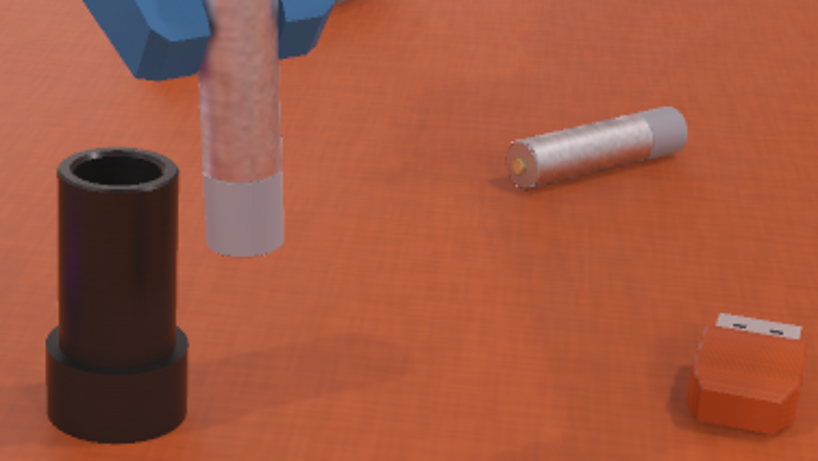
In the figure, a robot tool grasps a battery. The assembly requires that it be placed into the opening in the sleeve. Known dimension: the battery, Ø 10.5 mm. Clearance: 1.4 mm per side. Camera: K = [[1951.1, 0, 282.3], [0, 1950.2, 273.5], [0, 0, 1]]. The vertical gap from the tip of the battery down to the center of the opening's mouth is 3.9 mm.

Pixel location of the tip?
[245, 243]
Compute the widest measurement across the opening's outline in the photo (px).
88
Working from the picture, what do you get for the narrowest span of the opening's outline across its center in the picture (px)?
32
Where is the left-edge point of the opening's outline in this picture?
[74, 166]
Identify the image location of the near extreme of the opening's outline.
[116, 184]
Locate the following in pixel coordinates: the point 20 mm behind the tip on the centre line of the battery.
[239, 103]
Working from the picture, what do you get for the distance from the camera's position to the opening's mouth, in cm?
29.7 cm
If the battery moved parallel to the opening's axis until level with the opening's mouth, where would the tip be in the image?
[244, 269]
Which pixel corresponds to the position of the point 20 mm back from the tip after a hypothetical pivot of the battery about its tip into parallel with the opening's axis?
[250, 102]
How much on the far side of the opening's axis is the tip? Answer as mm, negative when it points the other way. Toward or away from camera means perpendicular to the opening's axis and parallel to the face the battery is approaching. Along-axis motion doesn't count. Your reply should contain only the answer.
-36.5
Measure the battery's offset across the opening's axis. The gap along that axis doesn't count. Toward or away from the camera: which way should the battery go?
Away from the camera
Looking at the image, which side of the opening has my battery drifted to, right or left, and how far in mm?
Right, 18.3 mm
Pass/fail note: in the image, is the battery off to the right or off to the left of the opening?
Off to the right
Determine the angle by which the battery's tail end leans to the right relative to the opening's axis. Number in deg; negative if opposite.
-4
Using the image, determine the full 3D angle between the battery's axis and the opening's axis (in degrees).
4
